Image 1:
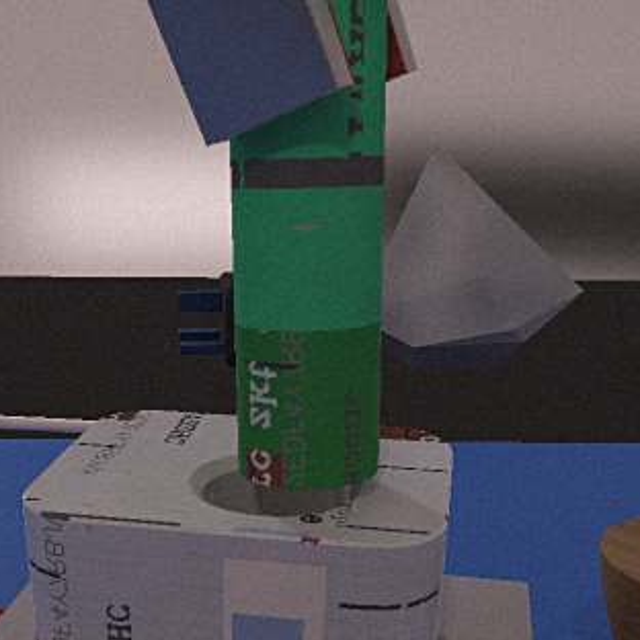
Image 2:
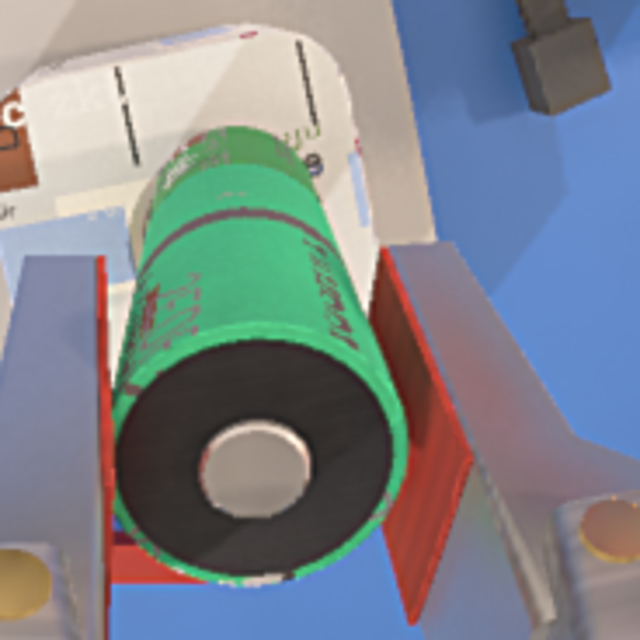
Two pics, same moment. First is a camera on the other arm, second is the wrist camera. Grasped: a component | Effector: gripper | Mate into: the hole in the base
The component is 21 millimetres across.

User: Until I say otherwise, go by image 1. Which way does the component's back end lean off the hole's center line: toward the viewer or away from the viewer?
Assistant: away
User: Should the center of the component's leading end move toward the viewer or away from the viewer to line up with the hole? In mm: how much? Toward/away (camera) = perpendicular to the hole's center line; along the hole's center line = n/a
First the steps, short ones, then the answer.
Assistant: Image 1: tip at (308, 471), hole at (275, 481)
Image 2: tip at (234, 204), hole at (228, 240)
Let g be the gap along the axis, d the offset away from image 1's camera, and s the offset to the right in image 1
s ≈ 4.9 mm
In image 1 it looks 1.6 mm out along the axis: 0.93 g + 0.37 d - 0.01 s = 1.6
In image 2 it looks 2.6 mm across the axis (right is positive): -1.0 d + 0.06 s = 2.6
Solving: g = 2.7 mm, d = -2.3 mm
Final answer: 2.3 mm away
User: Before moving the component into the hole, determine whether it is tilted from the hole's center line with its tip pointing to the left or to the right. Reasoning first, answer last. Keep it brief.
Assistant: Tip at (308, 471)
50 mm back along its center line: (306, 111)
If it were straight, that would be at (320, 111)
The difference has a component of 13.1 px to the left
At about 7.58 px/mm, that's 13.1 / 7.58 = 1.7 mm
Its back end leans asin(1.7 / 50) = 2° that way, so its tip points to the right
Final answer: right
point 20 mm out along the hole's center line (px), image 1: (278, 353)
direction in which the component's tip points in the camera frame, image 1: [0.02, 0.94, 0.34]
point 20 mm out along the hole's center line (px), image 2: (245, 278)
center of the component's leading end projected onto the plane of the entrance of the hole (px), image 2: (232, 200)
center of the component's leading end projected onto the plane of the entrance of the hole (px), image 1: (308, 487)
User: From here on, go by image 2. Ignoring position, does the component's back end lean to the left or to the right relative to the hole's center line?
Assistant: left
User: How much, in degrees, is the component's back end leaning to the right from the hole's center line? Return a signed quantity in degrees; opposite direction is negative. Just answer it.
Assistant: -5
